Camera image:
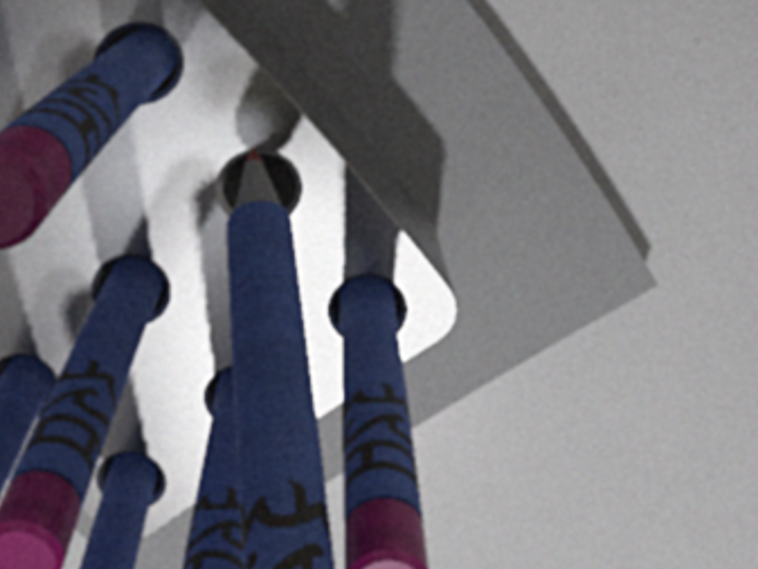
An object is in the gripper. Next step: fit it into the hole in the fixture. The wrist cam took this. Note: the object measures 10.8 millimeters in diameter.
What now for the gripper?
Swing the object's tail end 10 deg left and 16 deg closer to the camera, pivoting on its leading end. Move the object 2.9 mm right and 7.3 mm farther from the camera. Then slide it straight in.
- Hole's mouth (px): (259, 188)
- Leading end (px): (252, 149)
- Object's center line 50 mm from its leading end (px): (268, 325)
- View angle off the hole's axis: 17 deg
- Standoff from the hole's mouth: 0.3 mm
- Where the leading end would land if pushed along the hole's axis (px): (252, 149)
